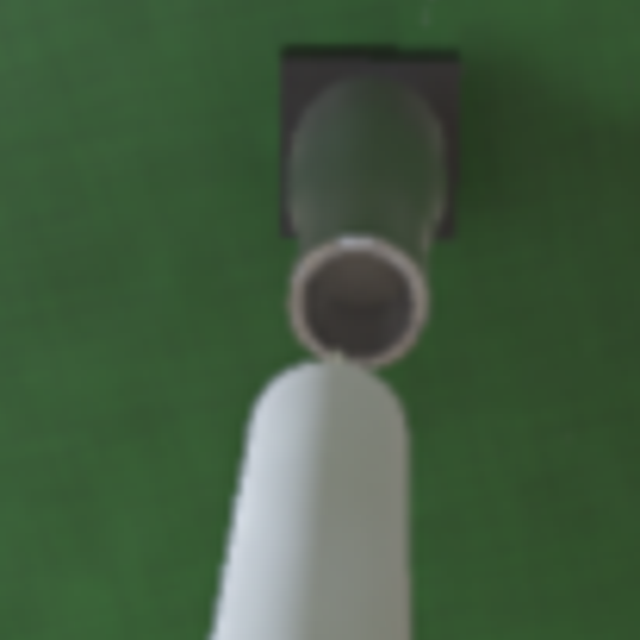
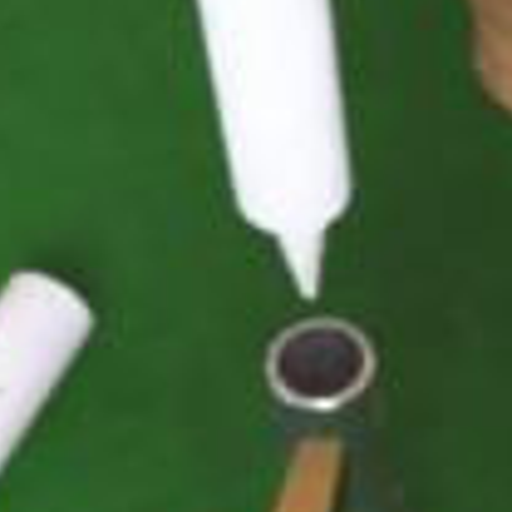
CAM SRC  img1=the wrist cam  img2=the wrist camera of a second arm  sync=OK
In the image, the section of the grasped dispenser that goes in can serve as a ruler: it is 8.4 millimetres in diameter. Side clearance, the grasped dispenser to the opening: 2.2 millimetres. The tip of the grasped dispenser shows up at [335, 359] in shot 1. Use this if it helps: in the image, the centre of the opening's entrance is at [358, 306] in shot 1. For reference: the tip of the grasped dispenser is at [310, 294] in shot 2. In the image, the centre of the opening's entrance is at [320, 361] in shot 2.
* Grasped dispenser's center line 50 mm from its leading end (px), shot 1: [319, 561]
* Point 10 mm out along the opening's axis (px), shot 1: [356, 333]
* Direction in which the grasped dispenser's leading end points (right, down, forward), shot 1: [-0.01, -0.39, 0.92]
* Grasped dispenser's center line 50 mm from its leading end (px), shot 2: [268, 22]
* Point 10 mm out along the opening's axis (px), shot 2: [313, 319]
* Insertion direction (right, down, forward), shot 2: [-0.01, 0.61, 0.79]
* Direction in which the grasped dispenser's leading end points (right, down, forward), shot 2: [-0.01, 0.62, 0.79]
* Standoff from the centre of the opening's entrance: 18 mm
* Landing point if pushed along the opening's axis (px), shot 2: [322, 372]
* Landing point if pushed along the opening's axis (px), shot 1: [340, 307]
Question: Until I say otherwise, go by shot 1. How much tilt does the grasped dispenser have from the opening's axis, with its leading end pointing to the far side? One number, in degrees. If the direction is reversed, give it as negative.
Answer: -0.1
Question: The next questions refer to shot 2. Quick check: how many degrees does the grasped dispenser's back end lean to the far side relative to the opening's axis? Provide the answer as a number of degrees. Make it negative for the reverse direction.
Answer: +0.4
